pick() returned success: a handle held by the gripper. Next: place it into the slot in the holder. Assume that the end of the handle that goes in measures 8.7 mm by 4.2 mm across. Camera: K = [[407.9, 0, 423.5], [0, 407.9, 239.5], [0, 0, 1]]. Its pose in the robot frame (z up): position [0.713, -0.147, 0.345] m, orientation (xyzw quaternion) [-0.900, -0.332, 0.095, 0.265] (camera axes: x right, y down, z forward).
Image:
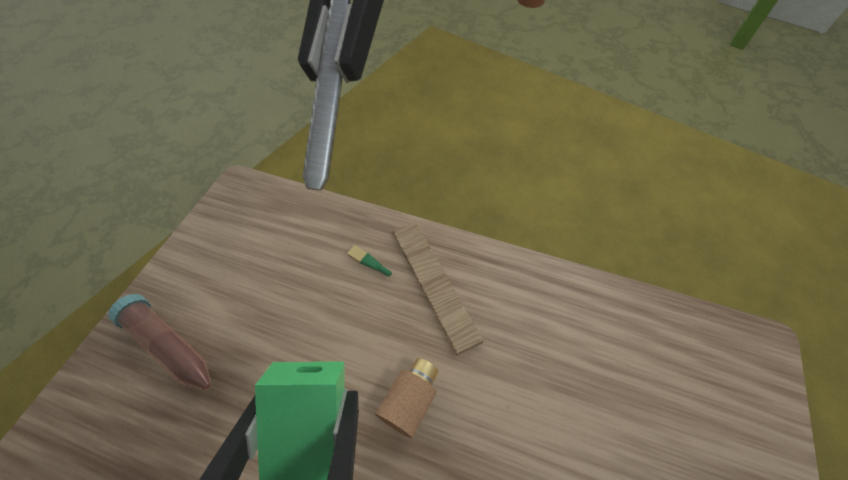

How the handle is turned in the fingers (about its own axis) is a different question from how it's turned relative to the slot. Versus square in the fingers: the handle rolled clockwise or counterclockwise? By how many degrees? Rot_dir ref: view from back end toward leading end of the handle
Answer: Counterclockwise, 20°
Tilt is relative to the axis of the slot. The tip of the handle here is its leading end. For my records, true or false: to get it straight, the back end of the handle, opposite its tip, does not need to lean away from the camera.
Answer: True
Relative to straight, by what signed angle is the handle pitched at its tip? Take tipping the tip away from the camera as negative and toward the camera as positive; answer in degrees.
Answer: +14°
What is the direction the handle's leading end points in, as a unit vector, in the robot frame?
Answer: [0.52, -0.75, -0.41]
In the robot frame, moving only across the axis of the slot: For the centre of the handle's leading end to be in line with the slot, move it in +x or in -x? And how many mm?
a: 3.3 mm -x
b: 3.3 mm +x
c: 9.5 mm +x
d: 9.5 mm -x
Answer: d
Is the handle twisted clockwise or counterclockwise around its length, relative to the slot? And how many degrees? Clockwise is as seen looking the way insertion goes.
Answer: Counterclockwise, 5°
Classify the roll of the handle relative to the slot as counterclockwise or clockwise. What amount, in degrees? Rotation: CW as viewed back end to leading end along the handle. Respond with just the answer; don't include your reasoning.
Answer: Counterclockwise, 5°
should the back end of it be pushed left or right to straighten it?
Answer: left
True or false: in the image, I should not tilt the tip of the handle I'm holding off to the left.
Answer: True
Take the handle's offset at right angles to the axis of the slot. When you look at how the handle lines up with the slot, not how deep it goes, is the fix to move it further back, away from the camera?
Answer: Yes
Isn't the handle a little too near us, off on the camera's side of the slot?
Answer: Yes
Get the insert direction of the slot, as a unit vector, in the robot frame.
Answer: [0.49, -0.59, -0.64]
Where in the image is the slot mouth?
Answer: (309, 369)
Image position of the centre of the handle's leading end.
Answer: (314, 189)
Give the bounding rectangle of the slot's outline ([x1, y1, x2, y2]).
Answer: [296, 366, 322, 372]
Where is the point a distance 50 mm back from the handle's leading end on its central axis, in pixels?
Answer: (333, 52)
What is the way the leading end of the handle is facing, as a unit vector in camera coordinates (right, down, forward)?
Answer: [-0.10, 0.98, -0.15]
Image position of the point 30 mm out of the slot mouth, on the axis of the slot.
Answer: (307, 293)
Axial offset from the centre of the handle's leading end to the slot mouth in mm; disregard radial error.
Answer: 68.9 mm
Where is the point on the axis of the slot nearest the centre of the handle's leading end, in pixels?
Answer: (304, 188)
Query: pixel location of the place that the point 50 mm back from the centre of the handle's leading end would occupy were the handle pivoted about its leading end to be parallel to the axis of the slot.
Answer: (310, 31)
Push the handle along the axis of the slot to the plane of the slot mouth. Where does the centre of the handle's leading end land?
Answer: (318, 383)
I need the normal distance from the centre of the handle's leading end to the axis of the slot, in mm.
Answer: 12.9 mm
